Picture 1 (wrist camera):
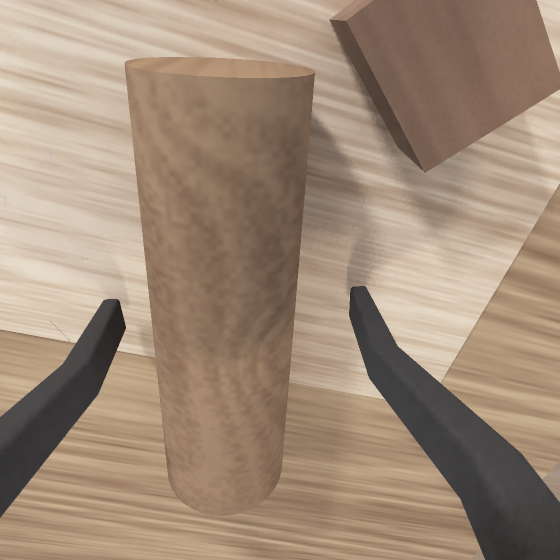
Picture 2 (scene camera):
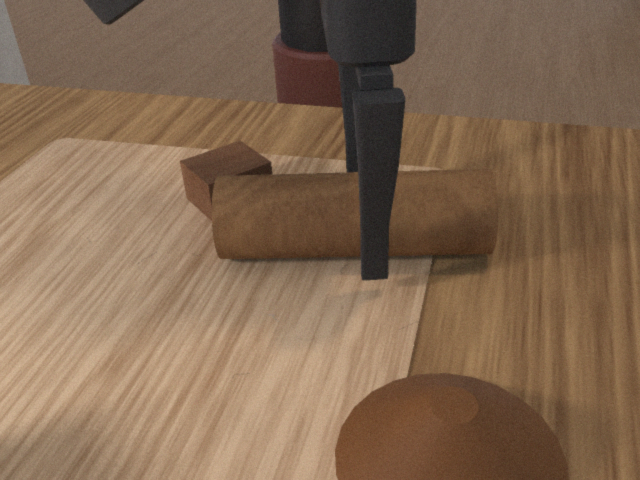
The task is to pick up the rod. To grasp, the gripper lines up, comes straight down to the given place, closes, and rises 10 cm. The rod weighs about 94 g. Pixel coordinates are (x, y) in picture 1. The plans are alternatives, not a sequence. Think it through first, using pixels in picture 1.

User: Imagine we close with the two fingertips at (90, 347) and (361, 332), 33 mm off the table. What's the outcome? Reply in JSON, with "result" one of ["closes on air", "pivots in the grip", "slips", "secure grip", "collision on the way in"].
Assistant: Way in: clear.
The fingers overlap it by 7 mm from their tips.
They meet a corner or a slope.
That's too steep for friction to hold.
Answer: {"result": "slips"}

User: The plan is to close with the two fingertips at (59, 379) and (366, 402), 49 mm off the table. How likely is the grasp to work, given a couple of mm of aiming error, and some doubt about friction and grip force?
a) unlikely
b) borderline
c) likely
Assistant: Way in: clear.
Between the pads: nothing. They close 9 mm short of it.
Answer: a
